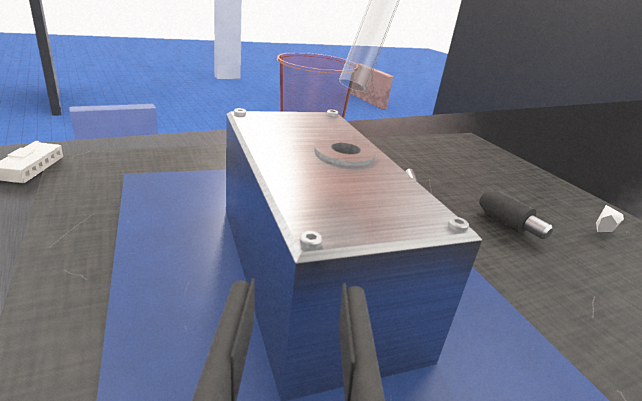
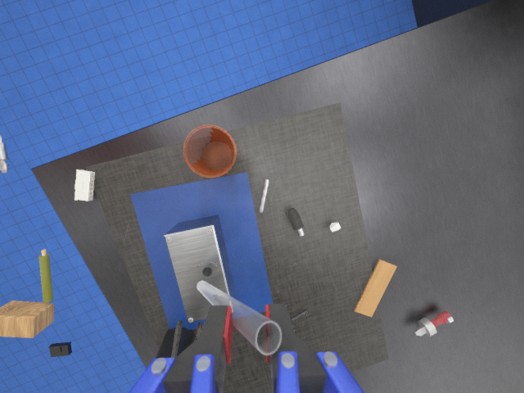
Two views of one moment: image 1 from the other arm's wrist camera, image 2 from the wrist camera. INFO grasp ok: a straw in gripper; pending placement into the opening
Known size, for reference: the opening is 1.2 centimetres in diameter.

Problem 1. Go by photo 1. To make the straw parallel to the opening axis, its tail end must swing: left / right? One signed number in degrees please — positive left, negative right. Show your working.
Leading end at (352, 85)
20 mm back along its center line: (371, 33)
If it were straight, that would be at (361, 26)
The difference has a component of 11.9 px right
At about 2.83 px/mm, that's 11.9 / 2.83 = 4.2 mm
Its tail end leans asin(4.2 / 20) = 12° that way, so its leading end points left
Answer: 12

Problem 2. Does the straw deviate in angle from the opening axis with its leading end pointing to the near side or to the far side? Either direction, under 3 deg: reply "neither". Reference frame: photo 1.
near side

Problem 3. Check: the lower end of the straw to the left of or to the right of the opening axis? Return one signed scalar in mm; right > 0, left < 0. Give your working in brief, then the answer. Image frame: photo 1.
Leading end at (352, 85), opening at (346, 148)
Gap along the axis ≈ 25.5 mm
Pushed straight in, it lands at (342, 150)
Its miss has a component of 3.2 px left
Scale that way ≈ 2.52 px/mm
Offset = 3.2 / 2.52 = 1.3 mm
Answer: -1.3

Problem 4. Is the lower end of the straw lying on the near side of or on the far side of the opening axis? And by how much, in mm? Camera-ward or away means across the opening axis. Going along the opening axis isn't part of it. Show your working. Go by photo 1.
Photo 1: leading end at (352, 85), opening at (346, 148)
Photo 2: leading end at (201, 285), opening at (207, 271)
Let g be the gap along the axis, d the offset away from photo 1's camera, and s the offset to the right in photo 1
s ≈ -1.3 mm
In photo 1 it looks 23.0 mm out along the axis: 0.93 g + 0.36 d = 23.0
In photo 2 it looks 14.7 mm out along the axis: 0.49 g - 0.87 d - 0.06 s = 14.7
Solving: g = 25.6 mm, d = -2.4 mm
Answer: near side, 2.4 mm

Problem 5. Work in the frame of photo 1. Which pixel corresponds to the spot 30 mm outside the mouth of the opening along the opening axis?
(357, 71)

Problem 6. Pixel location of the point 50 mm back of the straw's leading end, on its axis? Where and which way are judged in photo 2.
(210, 292)

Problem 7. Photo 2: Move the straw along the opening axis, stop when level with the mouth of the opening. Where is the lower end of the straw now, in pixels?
(205, 273)
